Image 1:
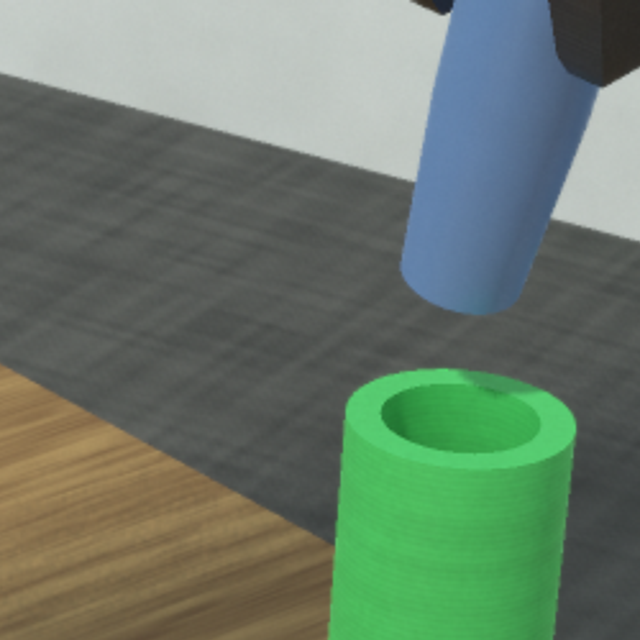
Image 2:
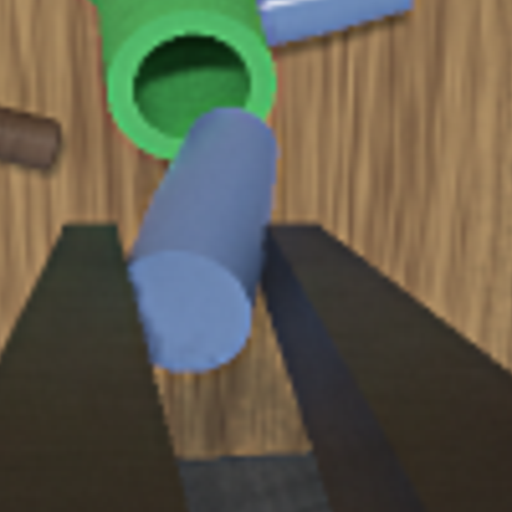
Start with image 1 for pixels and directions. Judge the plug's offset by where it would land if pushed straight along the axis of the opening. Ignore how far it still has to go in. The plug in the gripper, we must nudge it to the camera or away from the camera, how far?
To the camera, 3.6 mm.
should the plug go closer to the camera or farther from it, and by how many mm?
closer to the camera, 3.6 mm
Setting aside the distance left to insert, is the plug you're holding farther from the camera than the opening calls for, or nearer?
Farther
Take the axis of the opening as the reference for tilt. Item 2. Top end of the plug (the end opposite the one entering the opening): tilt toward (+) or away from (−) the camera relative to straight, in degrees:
11°
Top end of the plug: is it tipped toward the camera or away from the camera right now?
toward
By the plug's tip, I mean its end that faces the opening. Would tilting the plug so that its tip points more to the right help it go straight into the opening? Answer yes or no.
yes
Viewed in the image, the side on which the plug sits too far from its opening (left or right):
Left
